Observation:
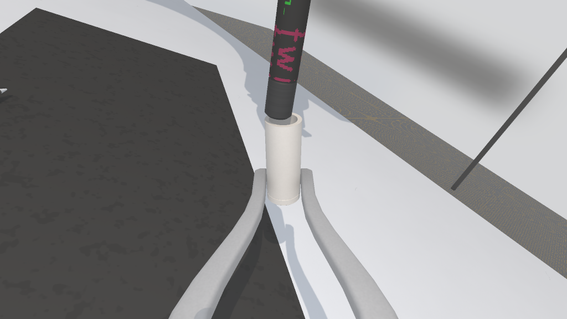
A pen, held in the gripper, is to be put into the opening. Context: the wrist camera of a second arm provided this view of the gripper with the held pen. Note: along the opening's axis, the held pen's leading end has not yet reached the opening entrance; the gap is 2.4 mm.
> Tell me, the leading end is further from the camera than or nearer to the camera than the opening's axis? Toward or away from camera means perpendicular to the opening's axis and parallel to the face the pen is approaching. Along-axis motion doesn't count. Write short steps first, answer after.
Leading end at (277, 115), opening at (283, 119)
Gap along the axis ≈ 2.4 mm
Pushed straight in, it lands at (277, 121)
Its miss has a component of 1.9 px nearer to the camera
Scale that way ≈ 1.08 px/mm
Offset = 1.9 / 1.08 = 1.8 mm
Answer: nearer
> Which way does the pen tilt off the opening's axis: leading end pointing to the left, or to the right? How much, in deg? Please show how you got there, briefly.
Leading end at (277, 115)
30 mm back along its center line: (289, 32)
If it were straight, that would be at (276, 31)
The difference has a component of 13.0 px to the right
At about 3.01 px/mm, that's 13.0 / 3.01 = 4.3 mm
Its rear end leans asin(4.3 / 30) = 8° that way, so its leading end points to the left
Answer: left, 8°
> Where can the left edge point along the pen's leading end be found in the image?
(266, 113)
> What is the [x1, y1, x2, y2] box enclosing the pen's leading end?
[266, 110, 288, 119]
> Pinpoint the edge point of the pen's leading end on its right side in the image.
(288, 116)
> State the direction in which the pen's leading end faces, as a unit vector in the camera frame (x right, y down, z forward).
[-0.14, 0.85, 0.52]
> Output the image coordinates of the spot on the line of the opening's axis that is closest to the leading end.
(283, 113)
